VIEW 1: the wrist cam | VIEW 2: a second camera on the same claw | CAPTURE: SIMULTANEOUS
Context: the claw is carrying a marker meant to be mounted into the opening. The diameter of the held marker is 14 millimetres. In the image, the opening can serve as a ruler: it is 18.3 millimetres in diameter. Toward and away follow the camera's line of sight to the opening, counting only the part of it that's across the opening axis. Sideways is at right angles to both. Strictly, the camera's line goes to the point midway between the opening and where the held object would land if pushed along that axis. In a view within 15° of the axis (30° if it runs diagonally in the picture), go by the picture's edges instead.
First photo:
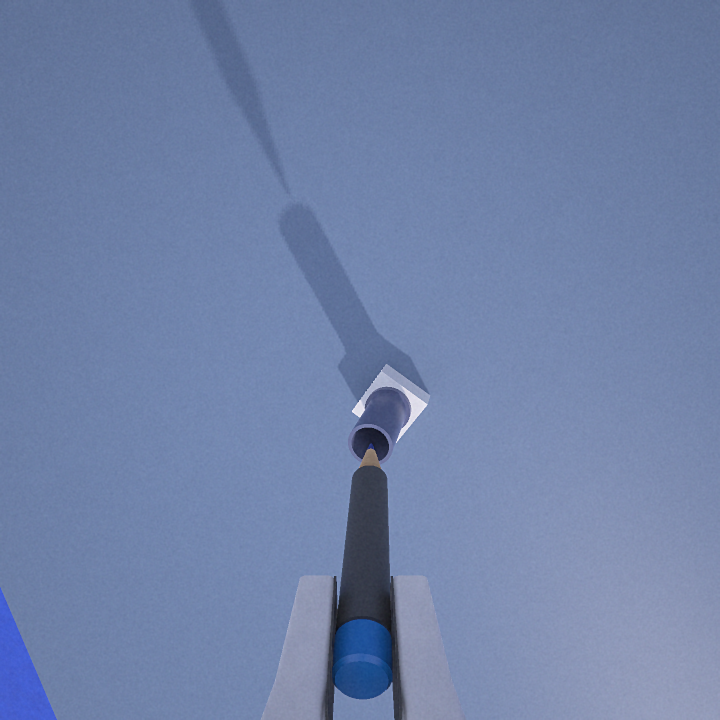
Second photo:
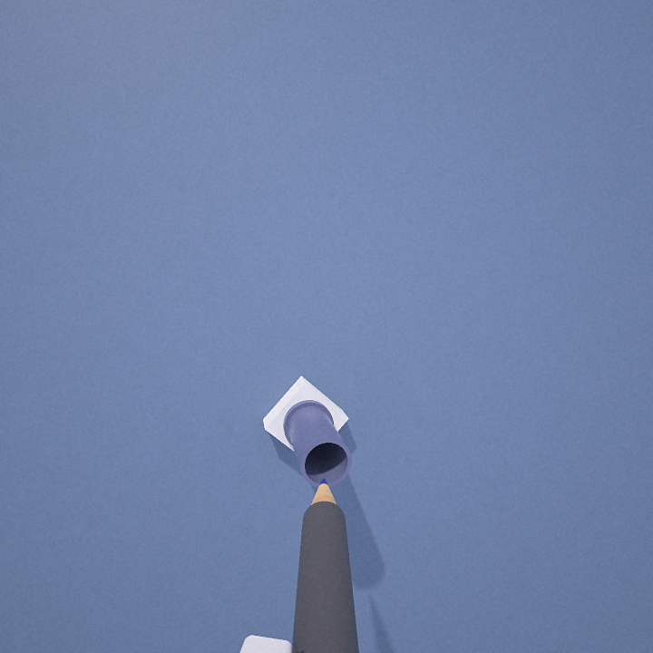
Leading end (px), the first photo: [371, 444]
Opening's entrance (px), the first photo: [370, 445]
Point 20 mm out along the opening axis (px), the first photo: [359, 466]
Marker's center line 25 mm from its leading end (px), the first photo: [369, 475]
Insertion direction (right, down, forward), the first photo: [0.25, -0.31, 0.92]
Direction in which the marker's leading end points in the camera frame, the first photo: [0.04, -0.33, 0.94]
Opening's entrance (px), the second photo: [326, 463]
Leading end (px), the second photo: [323, 480]
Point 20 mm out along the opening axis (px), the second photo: [338, 488]
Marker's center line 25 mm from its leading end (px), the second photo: [324, 515]
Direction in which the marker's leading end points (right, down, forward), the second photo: [-0.02, -0.11, 0.99]
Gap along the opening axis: 6.7 mm
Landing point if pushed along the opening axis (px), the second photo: [320, 472]
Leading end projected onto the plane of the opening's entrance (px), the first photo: [374, 438]
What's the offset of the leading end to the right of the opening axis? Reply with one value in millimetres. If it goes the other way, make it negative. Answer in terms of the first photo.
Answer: 0.4
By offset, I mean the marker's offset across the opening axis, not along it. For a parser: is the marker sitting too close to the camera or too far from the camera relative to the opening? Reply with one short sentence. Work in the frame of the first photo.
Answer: It is too close to the camera.
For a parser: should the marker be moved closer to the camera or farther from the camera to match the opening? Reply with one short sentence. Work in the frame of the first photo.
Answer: It should be moved farther from the camera.
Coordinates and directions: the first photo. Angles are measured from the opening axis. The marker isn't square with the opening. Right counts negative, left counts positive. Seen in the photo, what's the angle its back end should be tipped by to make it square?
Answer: 12°
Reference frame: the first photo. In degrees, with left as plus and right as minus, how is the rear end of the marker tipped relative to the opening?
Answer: -12°
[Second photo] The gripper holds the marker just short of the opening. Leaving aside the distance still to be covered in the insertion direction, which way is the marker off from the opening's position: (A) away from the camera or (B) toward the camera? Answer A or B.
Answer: A
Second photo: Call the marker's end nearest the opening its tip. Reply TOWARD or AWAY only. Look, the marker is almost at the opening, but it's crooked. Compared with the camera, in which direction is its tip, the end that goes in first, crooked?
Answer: AWAY
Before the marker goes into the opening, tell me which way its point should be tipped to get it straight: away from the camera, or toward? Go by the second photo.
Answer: Toward
